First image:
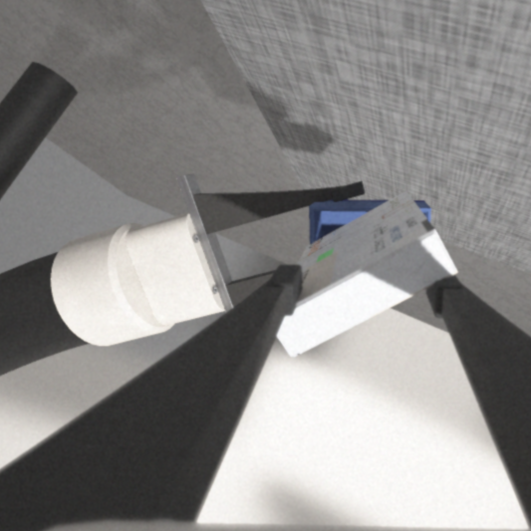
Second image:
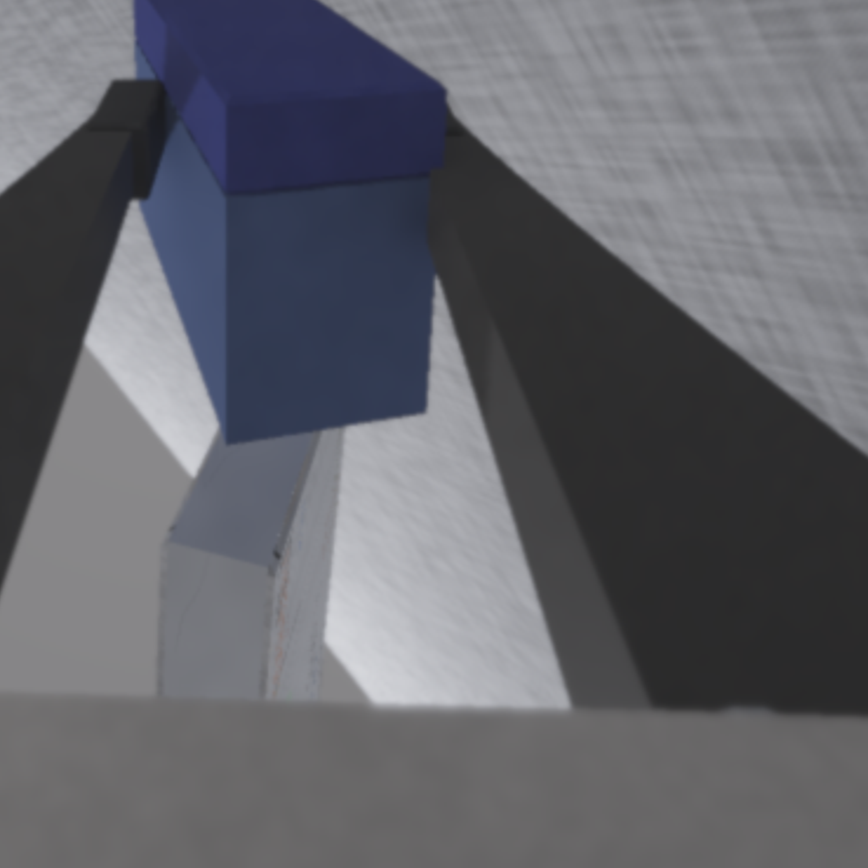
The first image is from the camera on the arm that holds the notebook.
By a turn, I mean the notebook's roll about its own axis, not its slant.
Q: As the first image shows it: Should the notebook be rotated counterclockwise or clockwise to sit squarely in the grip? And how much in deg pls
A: 30 degrees clockwise

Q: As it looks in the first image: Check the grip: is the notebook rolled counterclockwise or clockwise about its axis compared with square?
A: counterclockwise

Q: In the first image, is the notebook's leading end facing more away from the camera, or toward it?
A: away
